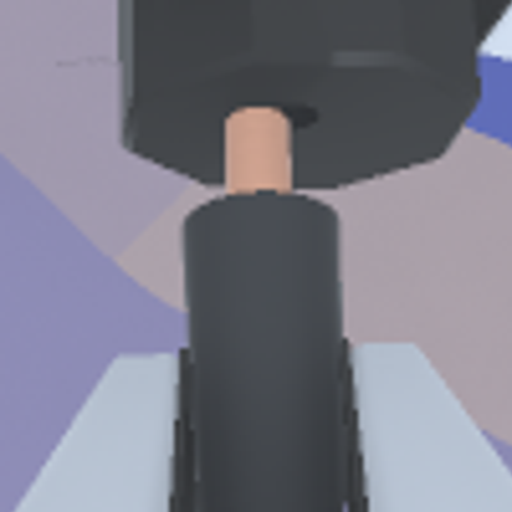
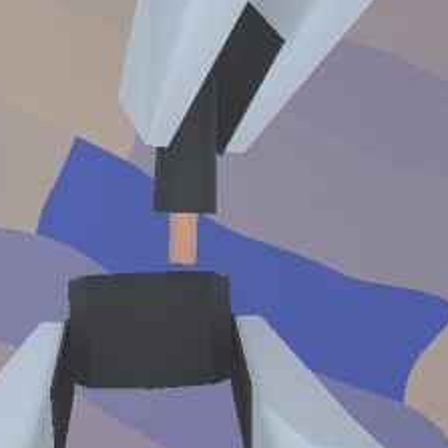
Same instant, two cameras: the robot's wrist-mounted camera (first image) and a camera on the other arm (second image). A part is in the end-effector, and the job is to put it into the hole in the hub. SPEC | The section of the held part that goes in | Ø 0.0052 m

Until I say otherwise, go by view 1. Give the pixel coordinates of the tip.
(256, 122)

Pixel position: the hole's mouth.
(286, 117)

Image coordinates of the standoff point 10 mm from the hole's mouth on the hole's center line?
(292, 232)

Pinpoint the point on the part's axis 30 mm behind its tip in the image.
(271, 483)

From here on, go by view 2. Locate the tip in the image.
(182, 262)

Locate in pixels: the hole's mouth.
(161, 273)

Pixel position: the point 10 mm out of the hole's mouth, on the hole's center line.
(159, 221)

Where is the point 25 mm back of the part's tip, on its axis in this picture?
(186, 130)

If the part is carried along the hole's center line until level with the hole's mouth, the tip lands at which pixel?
(182, 272)

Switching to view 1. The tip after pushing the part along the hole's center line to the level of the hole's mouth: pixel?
(255, 101)

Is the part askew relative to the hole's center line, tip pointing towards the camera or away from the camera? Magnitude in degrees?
away, 8°

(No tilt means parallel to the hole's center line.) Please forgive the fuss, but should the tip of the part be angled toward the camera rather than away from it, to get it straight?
Yes

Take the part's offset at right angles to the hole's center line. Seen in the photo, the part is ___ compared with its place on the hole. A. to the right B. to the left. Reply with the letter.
B

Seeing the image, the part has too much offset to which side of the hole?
The left

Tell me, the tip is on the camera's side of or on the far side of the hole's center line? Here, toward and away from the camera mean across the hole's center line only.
camera's side

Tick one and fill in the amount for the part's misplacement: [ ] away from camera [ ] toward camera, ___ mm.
Toward camera, 4 mm
